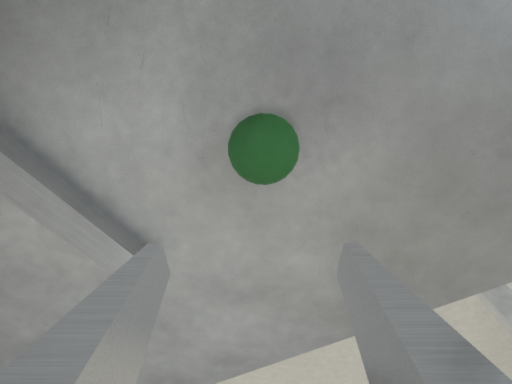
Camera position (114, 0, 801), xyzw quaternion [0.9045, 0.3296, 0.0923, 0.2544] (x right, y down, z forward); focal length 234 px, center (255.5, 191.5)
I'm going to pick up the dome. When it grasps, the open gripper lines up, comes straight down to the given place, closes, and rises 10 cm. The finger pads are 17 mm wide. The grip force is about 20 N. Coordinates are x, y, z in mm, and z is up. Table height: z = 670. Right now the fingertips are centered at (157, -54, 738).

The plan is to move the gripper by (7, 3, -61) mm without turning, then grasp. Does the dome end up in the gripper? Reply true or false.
false
